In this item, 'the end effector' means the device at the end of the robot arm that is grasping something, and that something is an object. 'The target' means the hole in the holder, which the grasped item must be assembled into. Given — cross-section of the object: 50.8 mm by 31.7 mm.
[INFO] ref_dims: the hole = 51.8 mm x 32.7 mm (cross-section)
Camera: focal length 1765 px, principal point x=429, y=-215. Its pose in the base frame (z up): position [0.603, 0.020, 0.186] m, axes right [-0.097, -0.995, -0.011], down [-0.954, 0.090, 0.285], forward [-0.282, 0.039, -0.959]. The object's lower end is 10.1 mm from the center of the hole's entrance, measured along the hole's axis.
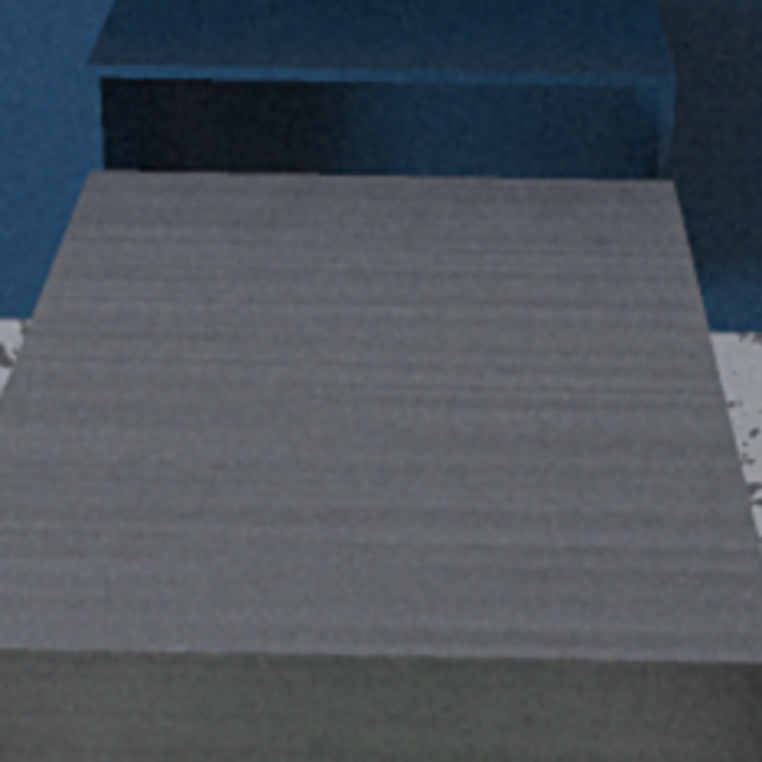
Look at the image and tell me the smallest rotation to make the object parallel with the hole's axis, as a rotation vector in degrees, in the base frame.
[0, 0, 0]

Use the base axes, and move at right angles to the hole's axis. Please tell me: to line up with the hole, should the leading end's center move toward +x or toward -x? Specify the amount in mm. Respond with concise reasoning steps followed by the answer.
Move to the right ≈ -0.7 mm, along [-0.17, -0.99, 0.00]
Move further from the camera ≈ -3.5 mm, along [-0.99, 0.17, 0.00]
x: -0.7 × -0.17 + -3.5 × -0.99 = 3.6 mm
So: +x, 3.6 mm

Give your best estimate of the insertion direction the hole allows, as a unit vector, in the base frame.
[0.00, 0.00, -1.00]

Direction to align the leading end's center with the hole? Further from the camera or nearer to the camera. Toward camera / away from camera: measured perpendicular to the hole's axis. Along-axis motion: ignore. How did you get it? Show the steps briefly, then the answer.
Leading end at x=380, y=334, hole at x=379, y=239
Gap along the axis ≈ 10.1 mm
Pushed straight in, it lands at x=384, y=272
Its miss has a component of 32.8 px further from the camera
Scale that way ≈ 9.29 px/mm
Offset = 32.8 / 9.29 = 3.5 mm
So: nearer

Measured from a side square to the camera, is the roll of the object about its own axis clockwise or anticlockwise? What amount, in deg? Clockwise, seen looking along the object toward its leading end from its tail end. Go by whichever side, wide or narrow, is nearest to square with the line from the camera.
anticlockwise, 3°

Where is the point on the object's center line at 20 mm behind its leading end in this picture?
x=370, y=481

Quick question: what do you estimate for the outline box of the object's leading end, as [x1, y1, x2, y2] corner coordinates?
[90, 170, 673, 488]

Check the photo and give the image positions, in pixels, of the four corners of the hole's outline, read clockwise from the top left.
x=99, y=76, x=661, y=87, x=644, y=392, x=112, y=382

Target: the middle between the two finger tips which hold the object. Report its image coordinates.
x=359, y=648

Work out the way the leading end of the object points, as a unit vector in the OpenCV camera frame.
[0.01, -0.28, 0.96]
